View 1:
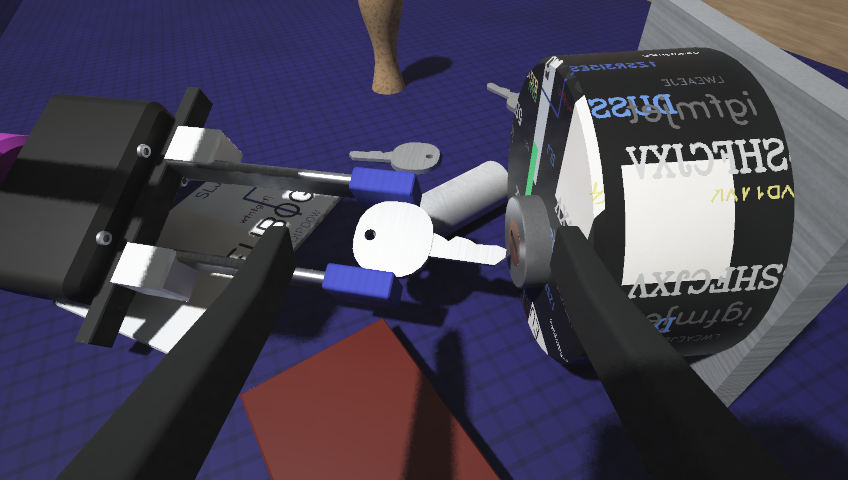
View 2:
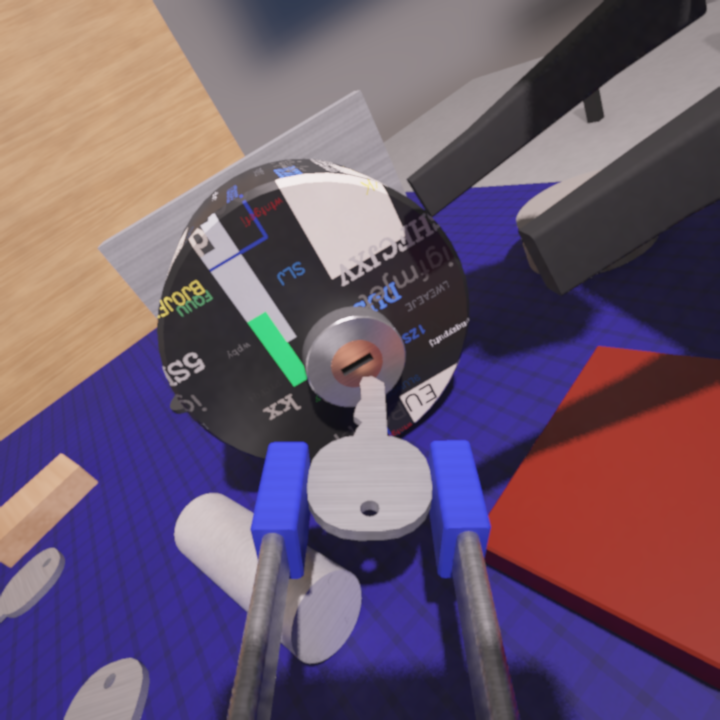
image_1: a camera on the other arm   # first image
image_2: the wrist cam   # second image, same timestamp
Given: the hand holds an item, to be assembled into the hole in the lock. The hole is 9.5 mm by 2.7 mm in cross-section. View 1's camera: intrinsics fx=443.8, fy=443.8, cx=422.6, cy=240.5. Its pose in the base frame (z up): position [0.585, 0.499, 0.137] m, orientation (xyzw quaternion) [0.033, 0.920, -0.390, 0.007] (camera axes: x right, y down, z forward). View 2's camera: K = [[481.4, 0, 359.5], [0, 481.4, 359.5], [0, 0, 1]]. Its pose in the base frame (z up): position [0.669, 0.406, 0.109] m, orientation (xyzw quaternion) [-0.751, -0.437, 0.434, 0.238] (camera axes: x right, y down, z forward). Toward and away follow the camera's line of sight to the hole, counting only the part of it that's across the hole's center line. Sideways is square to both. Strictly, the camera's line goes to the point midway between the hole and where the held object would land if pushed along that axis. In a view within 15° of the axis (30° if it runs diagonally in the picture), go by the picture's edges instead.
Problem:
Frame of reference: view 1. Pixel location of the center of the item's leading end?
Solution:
(505, 254)

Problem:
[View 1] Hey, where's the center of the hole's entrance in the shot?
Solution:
(514, 242)

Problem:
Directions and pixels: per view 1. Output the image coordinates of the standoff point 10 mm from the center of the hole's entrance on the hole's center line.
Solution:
(481, 244)

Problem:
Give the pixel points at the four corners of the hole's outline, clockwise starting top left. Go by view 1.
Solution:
(511, 228), (517, 250), (516, 256), (510, 234)

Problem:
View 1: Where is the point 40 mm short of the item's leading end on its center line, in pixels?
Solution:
(384, 238)

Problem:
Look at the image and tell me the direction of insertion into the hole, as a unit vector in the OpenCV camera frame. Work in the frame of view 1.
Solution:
[1.00, -0.07, 0.01]

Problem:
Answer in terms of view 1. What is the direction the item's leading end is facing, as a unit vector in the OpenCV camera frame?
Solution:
[0.97, 0.13, -0.18]

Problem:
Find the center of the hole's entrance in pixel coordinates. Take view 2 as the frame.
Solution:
(357, 364)

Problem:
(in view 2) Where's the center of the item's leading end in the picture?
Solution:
(367, 379)

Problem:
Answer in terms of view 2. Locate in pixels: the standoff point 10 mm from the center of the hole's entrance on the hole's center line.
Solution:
(366, 381)

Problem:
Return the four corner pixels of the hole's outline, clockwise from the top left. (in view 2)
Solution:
(340, 369), (369, 351), (374, 359), (344, 376)

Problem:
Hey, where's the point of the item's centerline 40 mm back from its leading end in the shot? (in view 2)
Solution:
(369, 494)

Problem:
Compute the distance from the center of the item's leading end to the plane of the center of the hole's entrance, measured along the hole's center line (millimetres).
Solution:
2 mm

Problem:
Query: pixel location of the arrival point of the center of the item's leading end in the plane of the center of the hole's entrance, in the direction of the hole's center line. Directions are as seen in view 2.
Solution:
(365, 375)

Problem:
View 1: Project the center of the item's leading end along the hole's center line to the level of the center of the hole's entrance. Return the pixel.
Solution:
(512, 253)

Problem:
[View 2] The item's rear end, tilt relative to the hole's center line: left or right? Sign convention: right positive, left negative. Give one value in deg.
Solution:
-15.9

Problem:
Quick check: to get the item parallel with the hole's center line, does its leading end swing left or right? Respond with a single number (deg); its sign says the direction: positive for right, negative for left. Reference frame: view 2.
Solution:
-15.9

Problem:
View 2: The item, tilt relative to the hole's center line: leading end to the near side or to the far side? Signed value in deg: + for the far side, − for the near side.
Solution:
-0.8

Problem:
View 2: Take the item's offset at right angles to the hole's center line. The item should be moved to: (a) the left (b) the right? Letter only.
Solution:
a

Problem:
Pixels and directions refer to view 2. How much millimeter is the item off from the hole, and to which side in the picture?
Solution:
1 mm to the right

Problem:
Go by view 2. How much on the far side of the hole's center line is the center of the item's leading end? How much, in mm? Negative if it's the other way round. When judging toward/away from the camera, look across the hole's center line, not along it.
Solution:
5

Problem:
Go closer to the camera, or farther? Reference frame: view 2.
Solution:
Closer.

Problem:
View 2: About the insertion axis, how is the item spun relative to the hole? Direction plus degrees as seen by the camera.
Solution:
CW 25.2°
